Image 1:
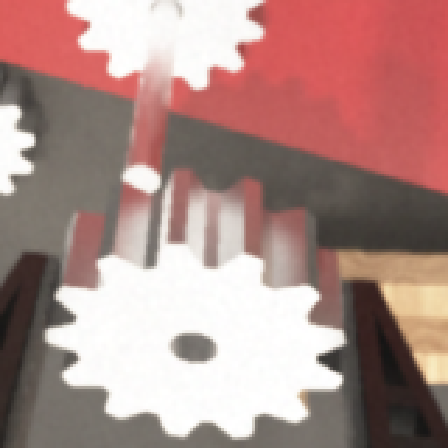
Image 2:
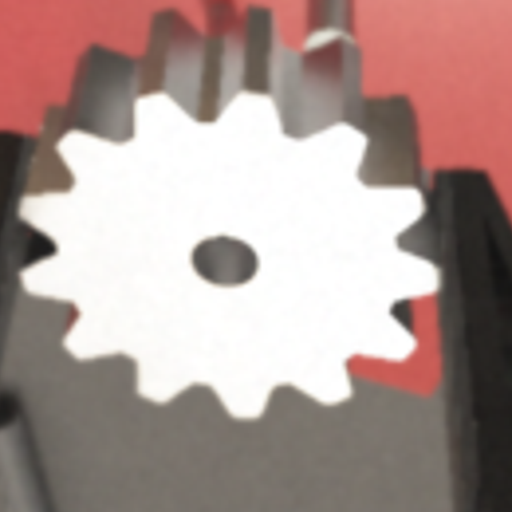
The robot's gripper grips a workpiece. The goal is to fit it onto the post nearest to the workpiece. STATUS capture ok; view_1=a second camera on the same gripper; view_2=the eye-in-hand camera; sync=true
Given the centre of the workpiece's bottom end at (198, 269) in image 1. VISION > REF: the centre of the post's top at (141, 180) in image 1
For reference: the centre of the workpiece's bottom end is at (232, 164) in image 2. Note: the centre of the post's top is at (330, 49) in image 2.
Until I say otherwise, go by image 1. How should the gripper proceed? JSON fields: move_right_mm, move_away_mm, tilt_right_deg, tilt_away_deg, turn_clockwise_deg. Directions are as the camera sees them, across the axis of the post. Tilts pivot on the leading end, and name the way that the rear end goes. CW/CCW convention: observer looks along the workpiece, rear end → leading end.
{"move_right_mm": -10.3, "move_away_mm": 0.9, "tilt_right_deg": 0, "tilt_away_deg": -4, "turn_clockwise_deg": 0}
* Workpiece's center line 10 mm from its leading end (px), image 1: (195, 330)
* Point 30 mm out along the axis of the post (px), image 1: (118, 335)
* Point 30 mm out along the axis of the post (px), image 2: (332, 274)
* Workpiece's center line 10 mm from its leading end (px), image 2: (226, 238)
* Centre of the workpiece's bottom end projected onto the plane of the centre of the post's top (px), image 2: (240, 44)
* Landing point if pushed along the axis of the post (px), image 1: (204, 184)

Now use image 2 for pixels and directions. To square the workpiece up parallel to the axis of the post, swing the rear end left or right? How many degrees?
0°

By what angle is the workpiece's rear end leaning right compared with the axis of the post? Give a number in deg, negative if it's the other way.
0

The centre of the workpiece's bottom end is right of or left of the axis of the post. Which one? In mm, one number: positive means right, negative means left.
-10

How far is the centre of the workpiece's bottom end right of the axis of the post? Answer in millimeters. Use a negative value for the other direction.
-10
